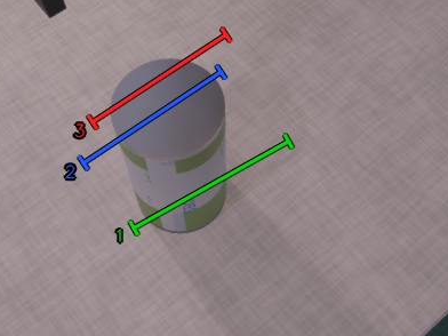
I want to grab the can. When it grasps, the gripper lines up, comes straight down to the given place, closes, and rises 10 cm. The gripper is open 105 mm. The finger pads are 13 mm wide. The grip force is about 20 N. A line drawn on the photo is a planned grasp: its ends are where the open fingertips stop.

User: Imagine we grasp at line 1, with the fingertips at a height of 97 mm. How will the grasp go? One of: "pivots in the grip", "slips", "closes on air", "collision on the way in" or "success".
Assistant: closes on air
